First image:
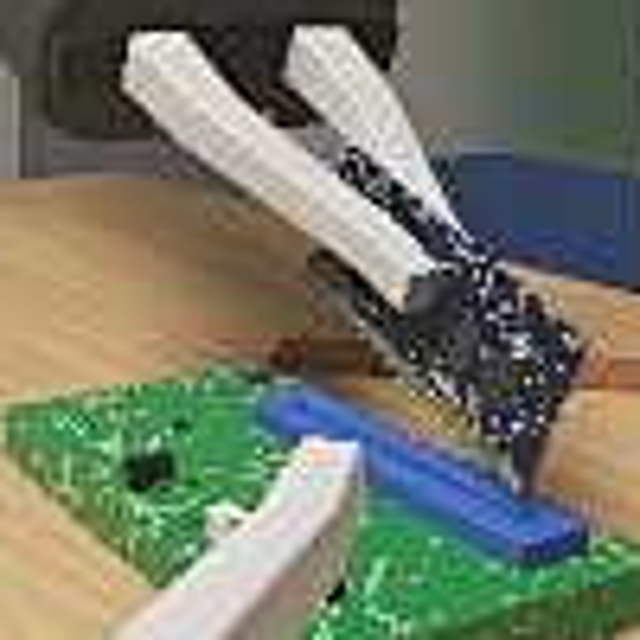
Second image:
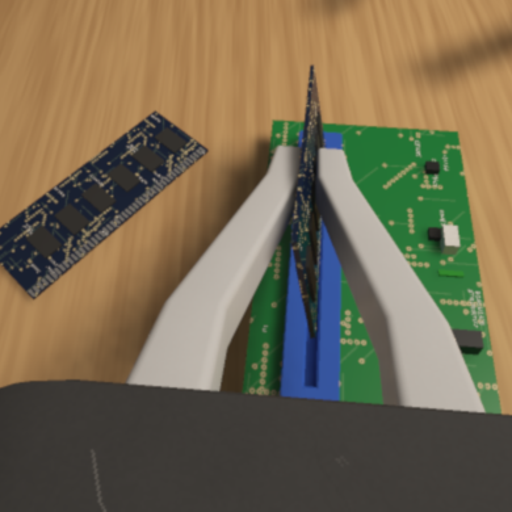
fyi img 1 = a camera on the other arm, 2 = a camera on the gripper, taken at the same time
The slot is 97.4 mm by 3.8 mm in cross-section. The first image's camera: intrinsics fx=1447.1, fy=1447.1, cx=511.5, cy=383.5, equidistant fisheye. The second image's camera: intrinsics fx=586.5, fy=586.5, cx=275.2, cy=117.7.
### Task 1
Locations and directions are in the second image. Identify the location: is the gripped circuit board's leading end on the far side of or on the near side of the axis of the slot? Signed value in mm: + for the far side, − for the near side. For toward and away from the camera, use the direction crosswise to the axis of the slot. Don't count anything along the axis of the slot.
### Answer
-0.2
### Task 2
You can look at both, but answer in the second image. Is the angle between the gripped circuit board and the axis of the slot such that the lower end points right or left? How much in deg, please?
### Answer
right, 12 degrees
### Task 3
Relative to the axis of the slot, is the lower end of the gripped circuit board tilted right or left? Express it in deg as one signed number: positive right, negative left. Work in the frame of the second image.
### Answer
12
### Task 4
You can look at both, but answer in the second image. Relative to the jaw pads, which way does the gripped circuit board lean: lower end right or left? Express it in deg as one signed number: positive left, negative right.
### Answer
-11
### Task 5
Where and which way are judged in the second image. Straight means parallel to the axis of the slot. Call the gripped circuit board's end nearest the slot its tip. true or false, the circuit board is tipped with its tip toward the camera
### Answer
true
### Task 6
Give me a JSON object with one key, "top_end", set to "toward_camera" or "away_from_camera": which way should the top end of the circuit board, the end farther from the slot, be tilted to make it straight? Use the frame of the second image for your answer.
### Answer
{"top_end": "toward_camera"}
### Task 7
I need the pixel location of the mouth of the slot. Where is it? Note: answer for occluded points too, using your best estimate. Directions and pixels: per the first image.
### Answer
[402, 454]
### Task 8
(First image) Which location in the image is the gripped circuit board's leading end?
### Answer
[402, 376]
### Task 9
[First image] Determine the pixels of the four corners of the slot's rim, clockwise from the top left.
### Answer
[291, 402], [303, 400], [541, 519], [527, 523]
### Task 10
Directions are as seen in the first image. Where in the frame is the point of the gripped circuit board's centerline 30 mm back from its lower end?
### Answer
[447, 260]
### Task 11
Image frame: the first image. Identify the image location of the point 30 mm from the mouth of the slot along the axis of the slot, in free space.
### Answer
[404, 330]
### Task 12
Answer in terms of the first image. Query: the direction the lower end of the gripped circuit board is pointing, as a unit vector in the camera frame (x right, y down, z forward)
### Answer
[-0.36, 0.85, 0.38]
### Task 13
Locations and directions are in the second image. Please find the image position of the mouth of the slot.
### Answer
[315, 247]
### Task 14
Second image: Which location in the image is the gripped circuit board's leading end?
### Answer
[319, 222]
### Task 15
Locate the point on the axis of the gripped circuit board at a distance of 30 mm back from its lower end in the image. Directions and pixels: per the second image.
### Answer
[307, 152]
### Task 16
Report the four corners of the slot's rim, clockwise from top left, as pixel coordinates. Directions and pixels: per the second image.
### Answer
[315, 145], [324, 145], [316, 385], [304, 384]
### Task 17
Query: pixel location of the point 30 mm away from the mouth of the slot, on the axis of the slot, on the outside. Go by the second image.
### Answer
[320, 204]
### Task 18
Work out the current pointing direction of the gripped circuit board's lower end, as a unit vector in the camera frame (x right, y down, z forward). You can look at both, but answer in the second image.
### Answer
[0.16, 0.84, 0.52]
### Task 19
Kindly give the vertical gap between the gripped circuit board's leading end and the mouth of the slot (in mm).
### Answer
19.0 mm
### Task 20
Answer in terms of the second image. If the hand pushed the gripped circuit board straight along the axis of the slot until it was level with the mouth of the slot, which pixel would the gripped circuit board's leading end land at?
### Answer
[316, 248]
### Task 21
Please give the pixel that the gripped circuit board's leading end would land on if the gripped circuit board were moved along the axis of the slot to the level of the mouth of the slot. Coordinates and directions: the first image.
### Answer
[401, 454]
